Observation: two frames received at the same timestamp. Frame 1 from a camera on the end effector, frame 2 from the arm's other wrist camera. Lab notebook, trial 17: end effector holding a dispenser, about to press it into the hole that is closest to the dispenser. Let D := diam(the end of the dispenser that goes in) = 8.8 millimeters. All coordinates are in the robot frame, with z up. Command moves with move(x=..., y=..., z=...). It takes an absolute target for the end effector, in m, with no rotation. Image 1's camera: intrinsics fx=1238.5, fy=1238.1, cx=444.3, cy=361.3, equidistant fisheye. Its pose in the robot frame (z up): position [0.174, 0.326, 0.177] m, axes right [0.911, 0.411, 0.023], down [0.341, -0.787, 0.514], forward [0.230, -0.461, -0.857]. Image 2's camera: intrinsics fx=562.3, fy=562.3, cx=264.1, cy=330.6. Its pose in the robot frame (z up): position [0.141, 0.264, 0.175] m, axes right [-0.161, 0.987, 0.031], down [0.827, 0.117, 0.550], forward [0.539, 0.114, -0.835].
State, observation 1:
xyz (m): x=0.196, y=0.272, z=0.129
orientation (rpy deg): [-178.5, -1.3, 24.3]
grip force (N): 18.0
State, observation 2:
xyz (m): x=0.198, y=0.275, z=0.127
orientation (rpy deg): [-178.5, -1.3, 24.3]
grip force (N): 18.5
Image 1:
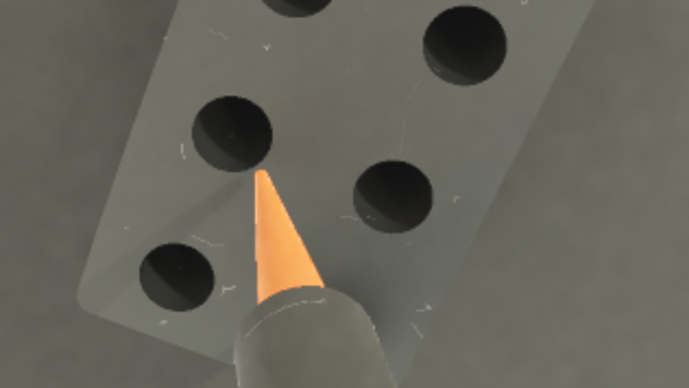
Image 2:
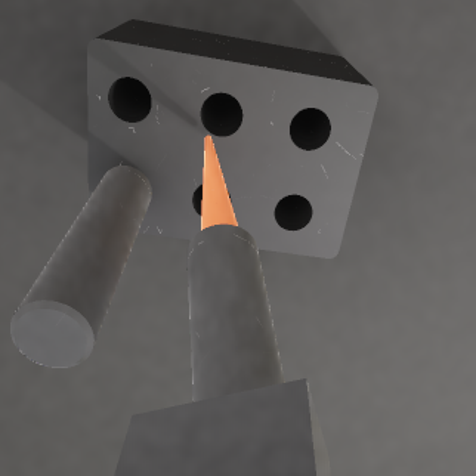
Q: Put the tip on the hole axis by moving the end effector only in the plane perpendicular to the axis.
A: move(x=0.192, y=0.278, z=0.127)
